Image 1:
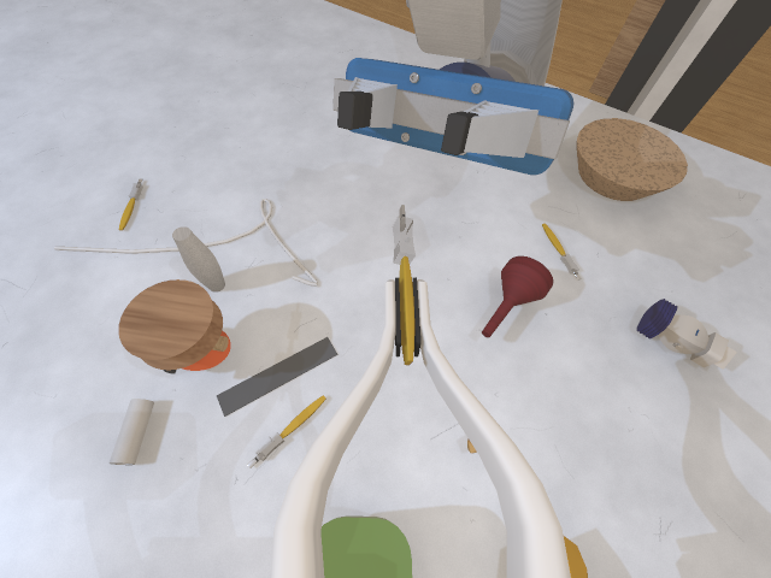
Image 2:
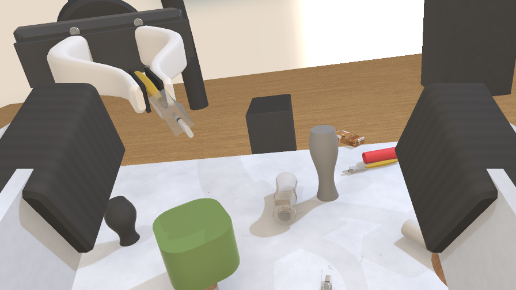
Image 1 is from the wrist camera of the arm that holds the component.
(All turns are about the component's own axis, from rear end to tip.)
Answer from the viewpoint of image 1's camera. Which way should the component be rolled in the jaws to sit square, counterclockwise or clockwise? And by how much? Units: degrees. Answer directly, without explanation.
19° counterclockwise
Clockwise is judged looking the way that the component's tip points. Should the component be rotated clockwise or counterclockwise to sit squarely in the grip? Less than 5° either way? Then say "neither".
counterclockwise
